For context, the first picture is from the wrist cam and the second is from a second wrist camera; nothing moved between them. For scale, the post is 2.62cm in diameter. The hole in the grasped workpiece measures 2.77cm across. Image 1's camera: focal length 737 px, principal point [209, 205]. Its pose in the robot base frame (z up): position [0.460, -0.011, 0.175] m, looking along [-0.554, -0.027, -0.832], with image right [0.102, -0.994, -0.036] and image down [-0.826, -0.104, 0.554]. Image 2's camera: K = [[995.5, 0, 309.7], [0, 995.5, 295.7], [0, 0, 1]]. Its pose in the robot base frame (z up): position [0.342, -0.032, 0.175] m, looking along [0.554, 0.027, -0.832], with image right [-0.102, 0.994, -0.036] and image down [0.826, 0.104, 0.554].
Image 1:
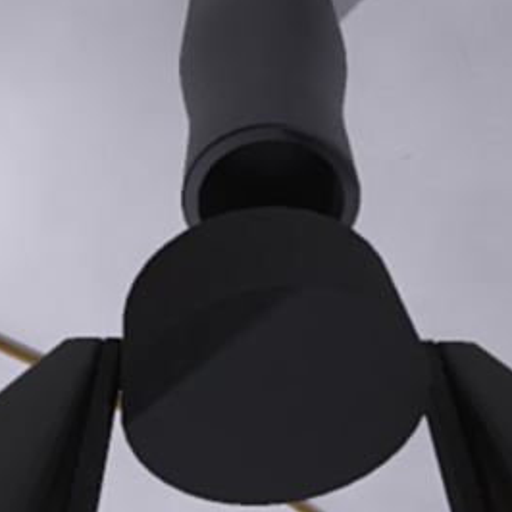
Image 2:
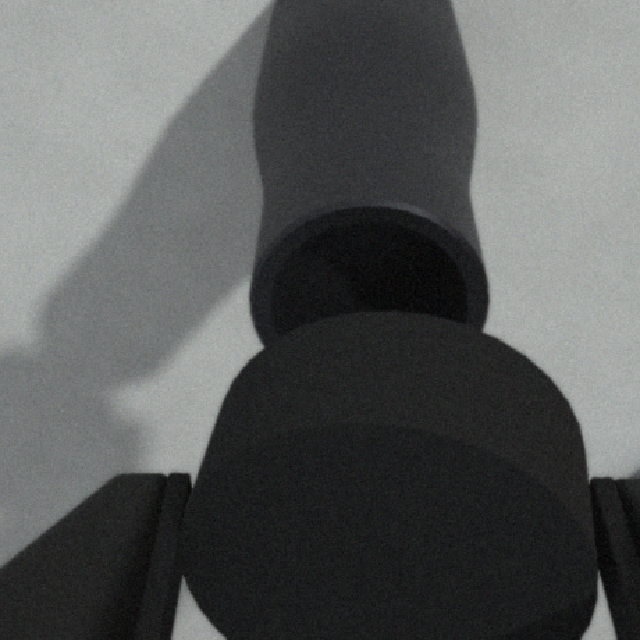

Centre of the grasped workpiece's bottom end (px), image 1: [259, 320]
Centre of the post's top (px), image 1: [270, 204]
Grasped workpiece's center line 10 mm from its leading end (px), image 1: [272, 382]
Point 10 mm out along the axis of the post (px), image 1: [273, 246]
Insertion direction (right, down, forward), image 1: [0.04, -0.55, 0.83]
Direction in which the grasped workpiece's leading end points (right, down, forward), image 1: [-0.08, -0.54, 0.84]
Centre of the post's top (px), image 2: [368, 308]
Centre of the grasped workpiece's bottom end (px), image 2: [396, 458]
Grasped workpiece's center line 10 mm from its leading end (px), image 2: [386, 545]
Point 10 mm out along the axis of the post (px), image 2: [370, 364]
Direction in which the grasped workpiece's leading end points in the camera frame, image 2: [0.15, -0.56, 0.81]
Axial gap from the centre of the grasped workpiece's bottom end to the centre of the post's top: 24.1 mm
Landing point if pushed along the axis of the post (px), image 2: [388, 305]
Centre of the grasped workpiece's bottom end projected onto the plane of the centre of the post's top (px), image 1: [255, 207]

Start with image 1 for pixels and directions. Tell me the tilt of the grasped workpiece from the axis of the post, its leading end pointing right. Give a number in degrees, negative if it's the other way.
-7

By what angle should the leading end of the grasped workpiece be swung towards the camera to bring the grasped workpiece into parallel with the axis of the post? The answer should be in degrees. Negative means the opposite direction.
1
